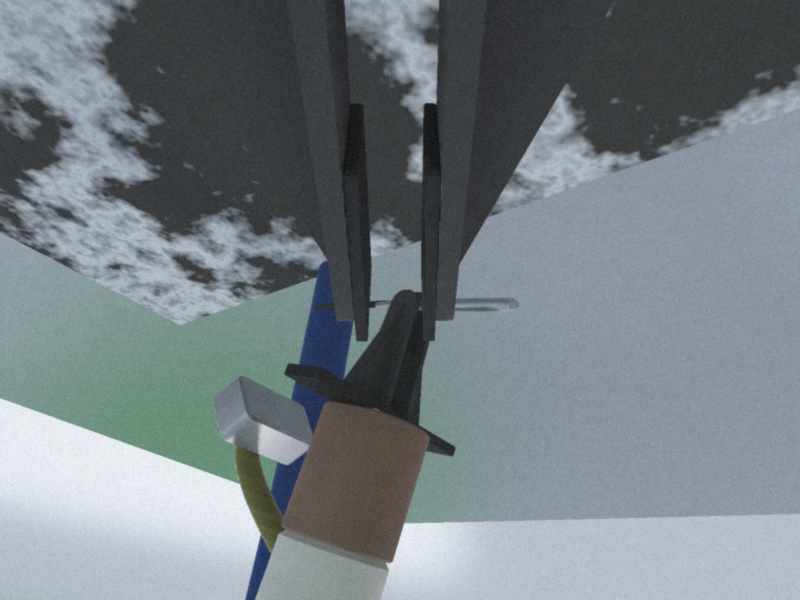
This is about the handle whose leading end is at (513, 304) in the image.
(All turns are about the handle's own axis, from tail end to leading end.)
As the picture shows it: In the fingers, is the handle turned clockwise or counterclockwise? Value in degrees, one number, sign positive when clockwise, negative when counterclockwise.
-31

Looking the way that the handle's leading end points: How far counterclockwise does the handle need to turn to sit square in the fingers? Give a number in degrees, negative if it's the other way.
31

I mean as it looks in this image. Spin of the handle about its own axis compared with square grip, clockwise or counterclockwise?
Counterclockwise

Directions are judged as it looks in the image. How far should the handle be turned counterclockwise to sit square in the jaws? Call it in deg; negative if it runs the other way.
-31
